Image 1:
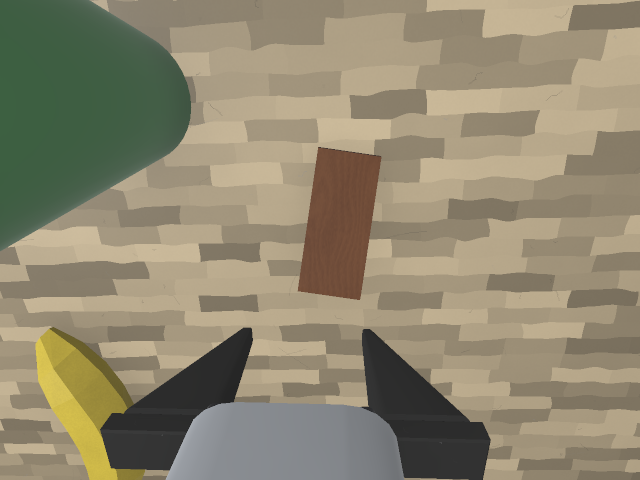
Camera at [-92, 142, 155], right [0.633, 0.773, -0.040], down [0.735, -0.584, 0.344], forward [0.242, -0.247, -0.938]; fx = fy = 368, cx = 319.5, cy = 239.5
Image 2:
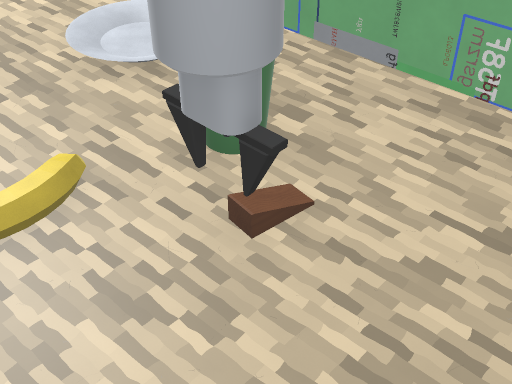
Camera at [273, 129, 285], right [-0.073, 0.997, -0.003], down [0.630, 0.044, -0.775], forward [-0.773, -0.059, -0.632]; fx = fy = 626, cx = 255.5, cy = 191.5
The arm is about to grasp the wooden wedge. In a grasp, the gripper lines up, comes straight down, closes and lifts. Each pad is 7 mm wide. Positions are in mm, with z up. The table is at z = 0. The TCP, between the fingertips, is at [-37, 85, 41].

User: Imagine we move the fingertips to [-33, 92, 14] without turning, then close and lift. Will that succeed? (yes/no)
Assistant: no
